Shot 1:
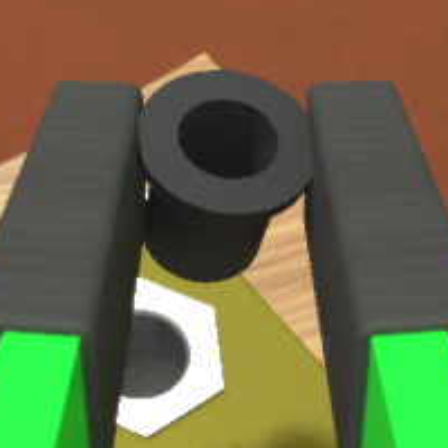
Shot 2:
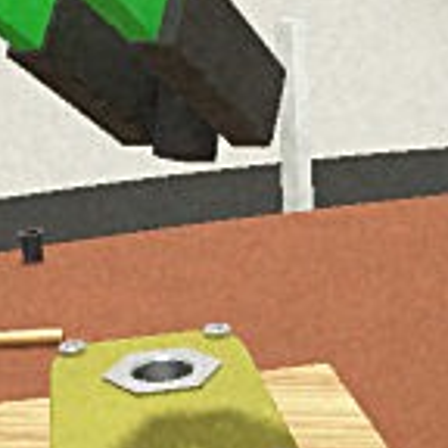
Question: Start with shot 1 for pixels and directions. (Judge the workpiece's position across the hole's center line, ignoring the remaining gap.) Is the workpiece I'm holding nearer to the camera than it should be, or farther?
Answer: It's nearer than it should be.

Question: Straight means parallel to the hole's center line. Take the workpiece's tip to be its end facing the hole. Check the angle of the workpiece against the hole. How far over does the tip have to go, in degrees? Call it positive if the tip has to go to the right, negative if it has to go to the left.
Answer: +10°

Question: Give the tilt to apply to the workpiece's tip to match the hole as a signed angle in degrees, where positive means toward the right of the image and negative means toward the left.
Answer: +10°

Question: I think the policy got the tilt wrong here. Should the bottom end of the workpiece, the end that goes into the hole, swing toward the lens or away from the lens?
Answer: away

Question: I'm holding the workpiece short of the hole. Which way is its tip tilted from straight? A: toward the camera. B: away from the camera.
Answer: A

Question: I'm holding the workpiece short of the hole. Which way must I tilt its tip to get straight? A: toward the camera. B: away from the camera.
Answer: B

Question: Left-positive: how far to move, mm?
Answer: 9.9 mm

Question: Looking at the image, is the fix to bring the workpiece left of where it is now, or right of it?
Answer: The fix is to bring it left.
